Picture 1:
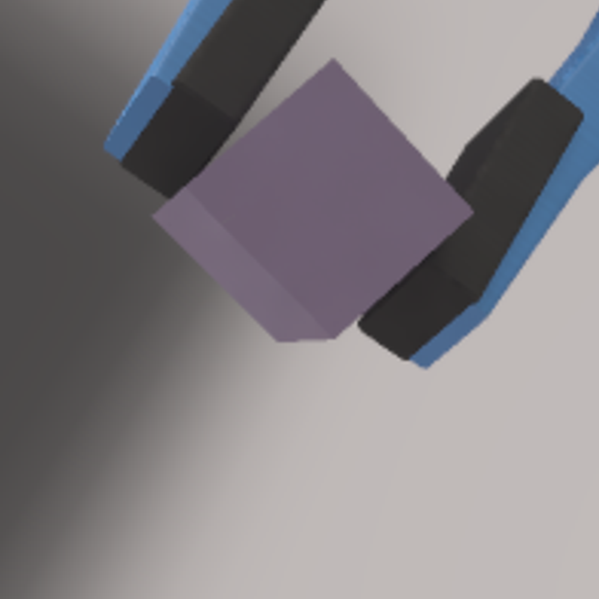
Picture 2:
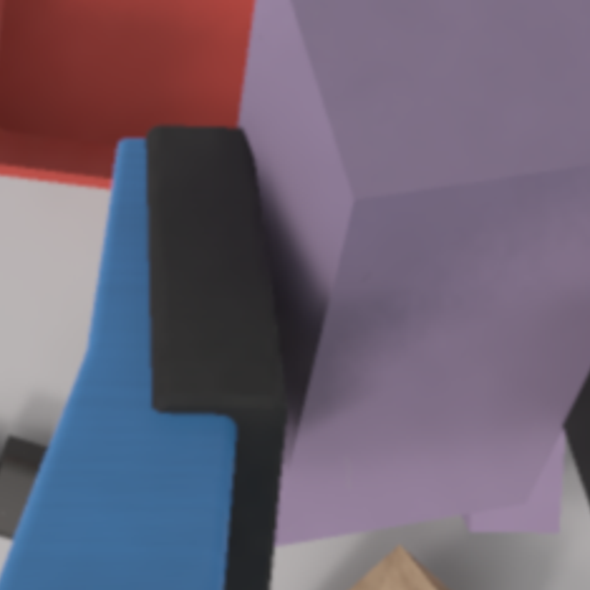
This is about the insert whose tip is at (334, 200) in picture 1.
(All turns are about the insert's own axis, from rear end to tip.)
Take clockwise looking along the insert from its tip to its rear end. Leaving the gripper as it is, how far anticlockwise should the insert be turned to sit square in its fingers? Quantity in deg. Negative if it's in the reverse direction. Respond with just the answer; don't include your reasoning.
12
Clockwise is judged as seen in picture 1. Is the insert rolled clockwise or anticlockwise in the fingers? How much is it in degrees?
12 degrees clockwise
